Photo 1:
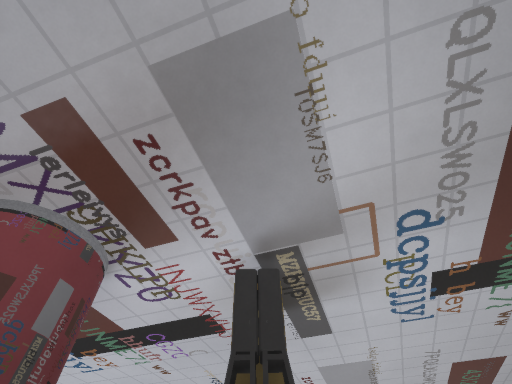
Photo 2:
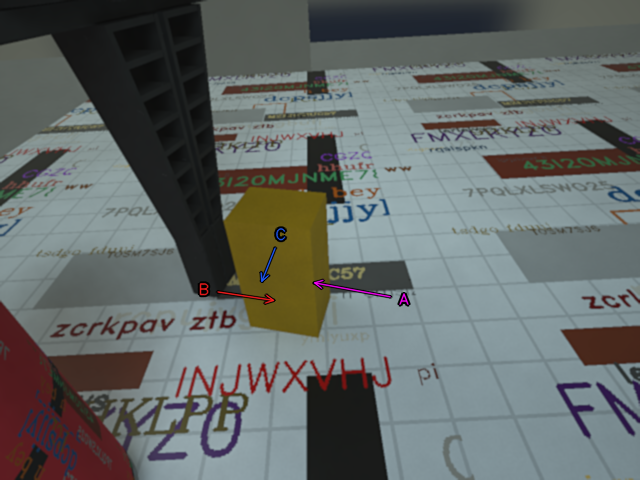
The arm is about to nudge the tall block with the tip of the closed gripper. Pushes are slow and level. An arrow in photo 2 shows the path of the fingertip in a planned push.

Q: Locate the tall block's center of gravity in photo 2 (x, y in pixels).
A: (285, 264)
